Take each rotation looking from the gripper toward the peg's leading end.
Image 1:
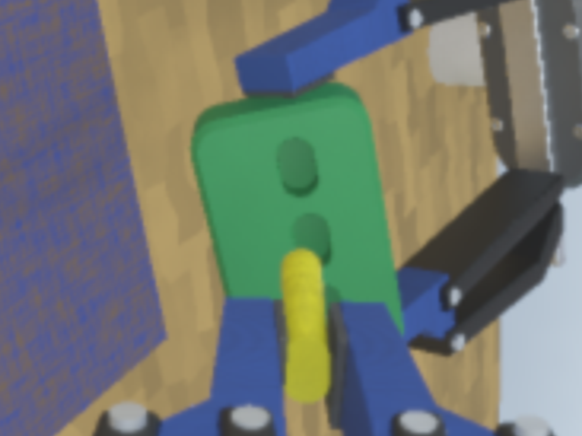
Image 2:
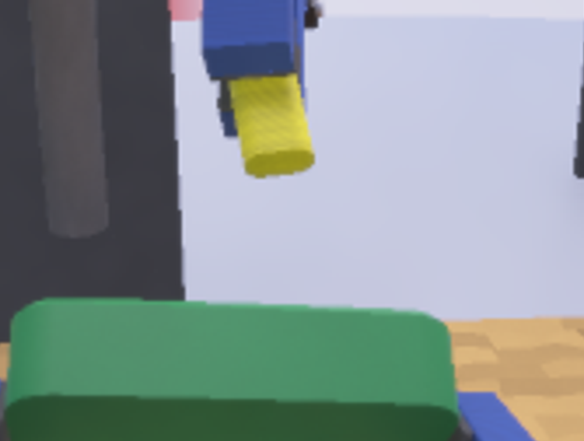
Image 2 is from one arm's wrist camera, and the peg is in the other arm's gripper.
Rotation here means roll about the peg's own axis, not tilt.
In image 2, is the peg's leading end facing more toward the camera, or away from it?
Toward
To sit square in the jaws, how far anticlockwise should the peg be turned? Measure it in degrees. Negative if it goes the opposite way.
-5
